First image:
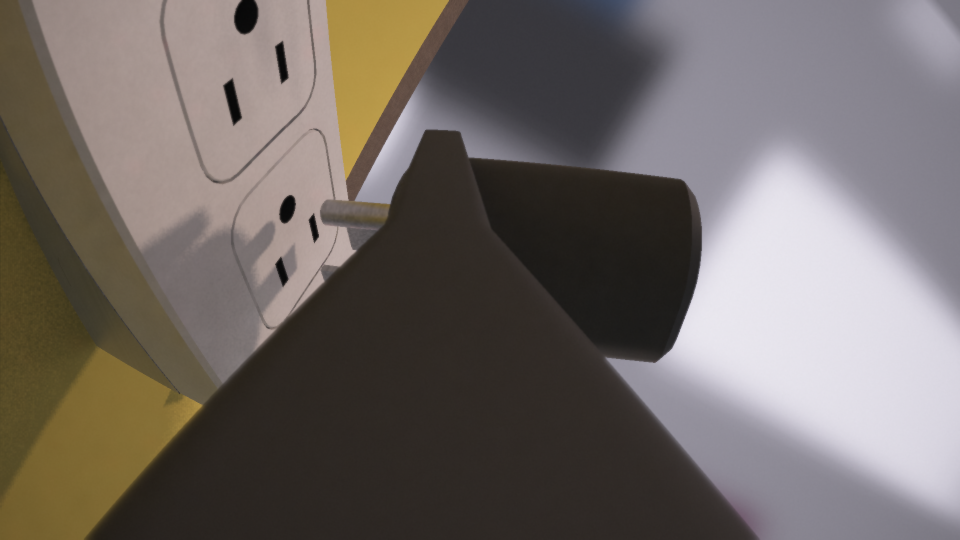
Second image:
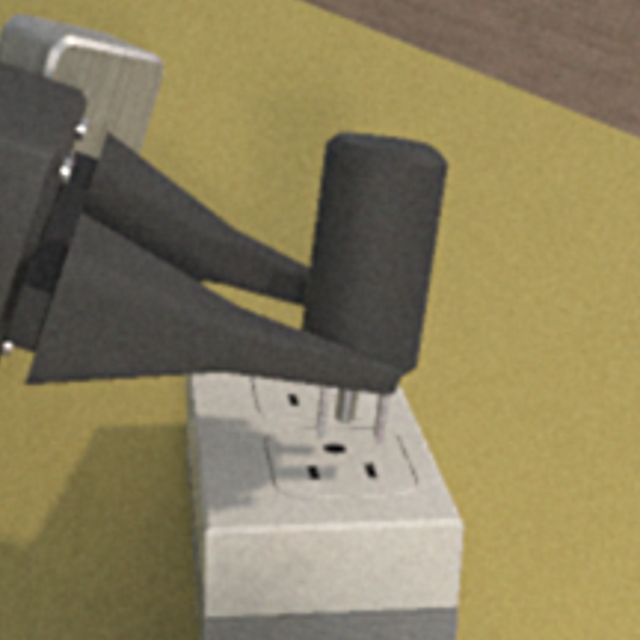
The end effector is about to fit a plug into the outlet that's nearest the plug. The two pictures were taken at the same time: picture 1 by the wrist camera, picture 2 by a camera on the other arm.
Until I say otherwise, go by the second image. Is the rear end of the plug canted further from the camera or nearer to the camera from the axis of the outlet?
further
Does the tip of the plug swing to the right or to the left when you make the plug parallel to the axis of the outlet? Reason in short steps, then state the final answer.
Tip at (346, 428)
50 mm back along its center line: (378, 206)
If it were straight, that would be at (354, 211)
The difference has a component of 23.5 px to the right
At about 4.77 px/mm, that's 23.5 / 4.77 = 4.9 mm
Its rear end leans asin(4.9 / 50) = 6° that way, so its tip points to the left
=> right
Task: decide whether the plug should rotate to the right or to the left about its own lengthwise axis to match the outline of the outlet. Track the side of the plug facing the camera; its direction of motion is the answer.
right
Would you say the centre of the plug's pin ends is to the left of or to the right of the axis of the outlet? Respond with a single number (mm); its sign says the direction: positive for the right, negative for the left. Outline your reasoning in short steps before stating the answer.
Tip at (346, 428), outlet at (338, 460)
Gap along the axis ≈ 7.8 mm
Pushed straight in, it lands at (345, 460)
Its miss has a component of 6.7 px to the right
Scale that way ≈ 4.5 px/mm
Offset = 6.7 / 4.5 = 1.5 mm
=> 1.5
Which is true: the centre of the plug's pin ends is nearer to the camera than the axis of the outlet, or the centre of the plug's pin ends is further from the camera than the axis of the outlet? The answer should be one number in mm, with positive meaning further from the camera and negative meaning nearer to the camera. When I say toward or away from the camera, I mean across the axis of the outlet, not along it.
0.3
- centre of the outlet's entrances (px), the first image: (293, 231)
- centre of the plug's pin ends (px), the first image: (331, 236)
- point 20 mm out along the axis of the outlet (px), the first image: (385, 259)
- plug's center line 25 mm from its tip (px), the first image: (459, 250)
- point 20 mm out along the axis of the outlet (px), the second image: (341, 378)
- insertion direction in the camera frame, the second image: [-0.01, 0.93, 0.36]
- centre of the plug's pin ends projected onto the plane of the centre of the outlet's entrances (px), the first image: (297, 226)
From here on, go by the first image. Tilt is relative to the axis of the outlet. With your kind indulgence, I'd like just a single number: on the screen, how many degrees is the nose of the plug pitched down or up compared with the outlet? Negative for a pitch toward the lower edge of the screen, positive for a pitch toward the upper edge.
-10°
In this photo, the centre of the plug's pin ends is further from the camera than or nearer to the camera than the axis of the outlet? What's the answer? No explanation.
further
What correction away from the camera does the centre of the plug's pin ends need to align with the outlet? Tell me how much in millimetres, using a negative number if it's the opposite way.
-0.9
